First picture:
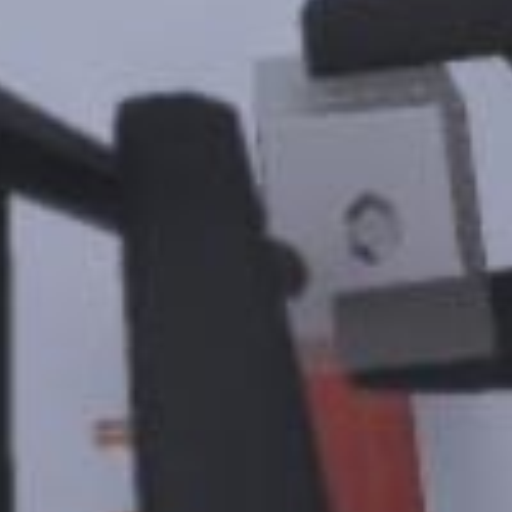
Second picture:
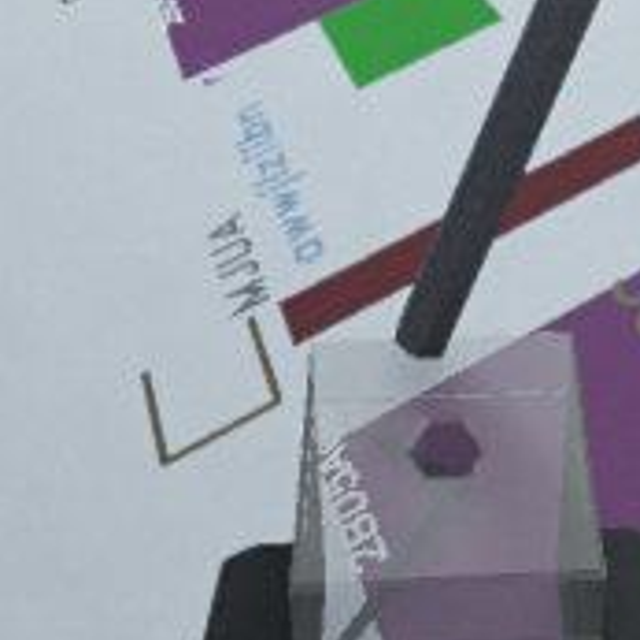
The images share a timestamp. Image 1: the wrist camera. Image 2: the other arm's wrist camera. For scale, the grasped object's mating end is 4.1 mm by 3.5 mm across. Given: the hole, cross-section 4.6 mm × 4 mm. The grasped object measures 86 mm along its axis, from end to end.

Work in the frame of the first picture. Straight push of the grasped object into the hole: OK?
Not yet. Swing the grasped object's rear end 8° to the right and 22° further from the camera, pivoting on its tip. Roll it 22° clockwise, as seen from its rear end. Shift the grasped object 0.8 cm to the right and 0.1 cm nearer to the camera. Then guide it straight in.
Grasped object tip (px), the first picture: (287, 275)
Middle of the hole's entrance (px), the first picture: (374, 238)
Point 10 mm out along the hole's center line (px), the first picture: (384, 277)
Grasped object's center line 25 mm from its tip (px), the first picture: (222, 244)
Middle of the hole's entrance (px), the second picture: (445, 445)
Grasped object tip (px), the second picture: (418, 342)
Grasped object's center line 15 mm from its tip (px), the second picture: (496, 163)
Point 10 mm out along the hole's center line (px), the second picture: (446, 336)
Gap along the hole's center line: 0.1 cm
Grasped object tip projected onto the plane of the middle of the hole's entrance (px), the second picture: (418, 350)
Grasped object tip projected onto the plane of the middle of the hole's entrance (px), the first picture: (286, 272)
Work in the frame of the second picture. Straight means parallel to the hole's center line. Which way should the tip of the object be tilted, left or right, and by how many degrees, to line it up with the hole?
Right, 21 degrees
